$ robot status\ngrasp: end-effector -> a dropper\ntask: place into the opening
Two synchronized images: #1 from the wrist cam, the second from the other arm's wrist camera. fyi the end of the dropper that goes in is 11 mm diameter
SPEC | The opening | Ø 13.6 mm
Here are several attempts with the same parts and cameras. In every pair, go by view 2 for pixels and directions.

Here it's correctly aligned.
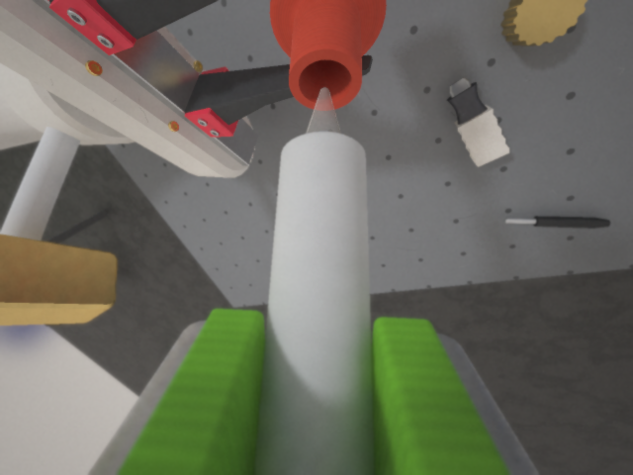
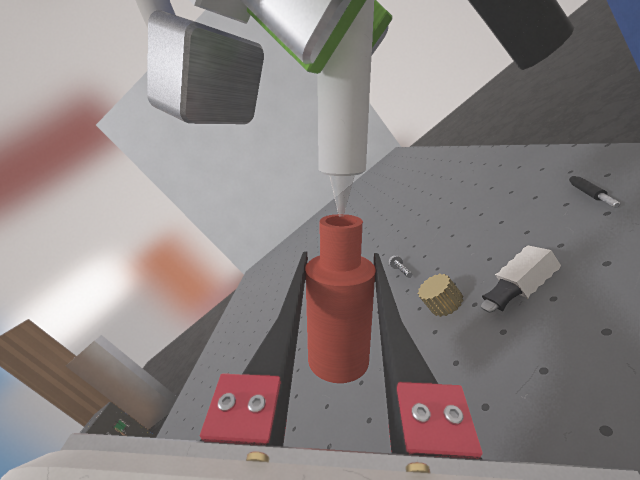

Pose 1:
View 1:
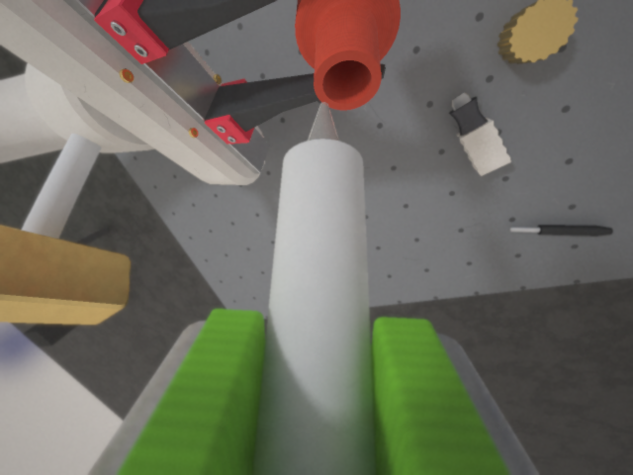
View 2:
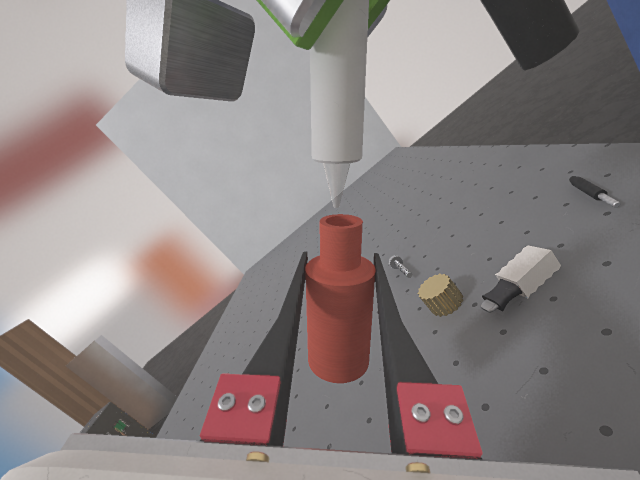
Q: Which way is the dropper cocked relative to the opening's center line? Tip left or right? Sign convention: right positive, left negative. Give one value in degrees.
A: 0
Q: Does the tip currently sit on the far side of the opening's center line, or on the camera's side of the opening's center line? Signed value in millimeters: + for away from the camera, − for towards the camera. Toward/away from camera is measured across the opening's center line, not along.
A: -5.7

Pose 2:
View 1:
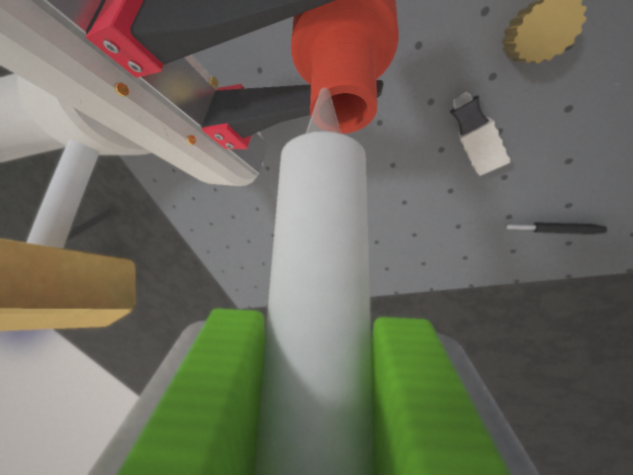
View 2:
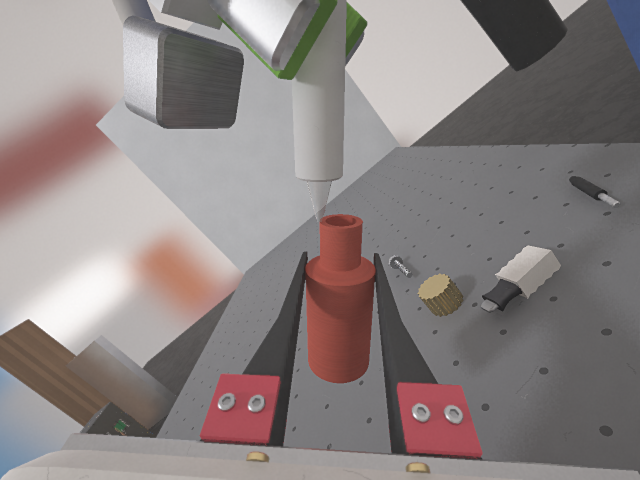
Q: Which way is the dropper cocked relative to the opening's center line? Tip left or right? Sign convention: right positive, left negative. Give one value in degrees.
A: 0
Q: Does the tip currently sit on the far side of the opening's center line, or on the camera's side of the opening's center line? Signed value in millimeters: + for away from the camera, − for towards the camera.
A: -1.7

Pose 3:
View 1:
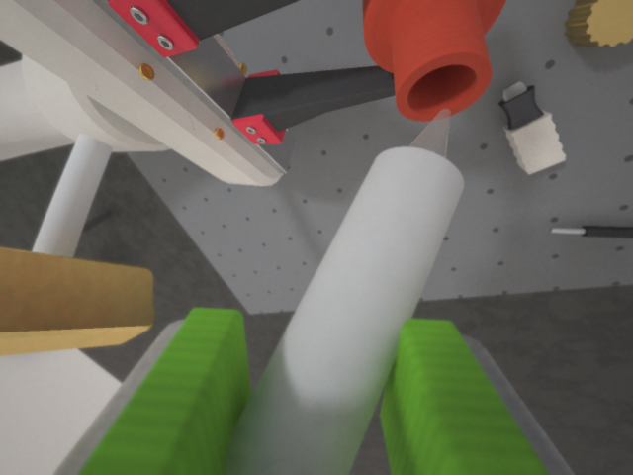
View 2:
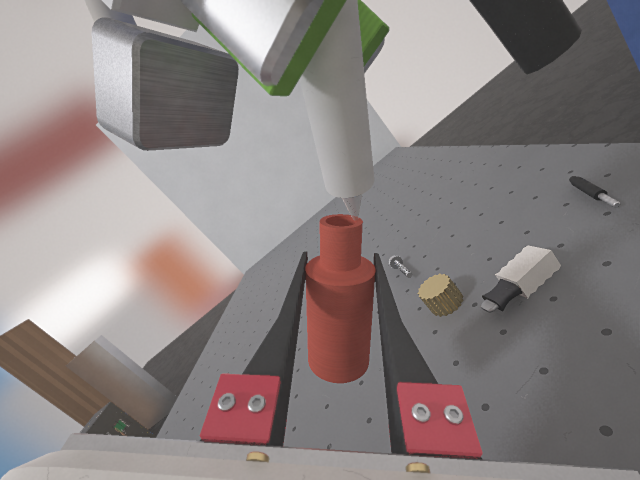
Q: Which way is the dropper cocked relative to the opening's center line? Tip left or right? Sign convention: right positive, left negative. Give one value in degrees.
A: 9
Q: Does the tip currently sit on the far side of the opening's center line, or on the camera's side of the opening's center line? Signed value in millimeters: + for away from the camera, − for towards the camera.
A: 1.4
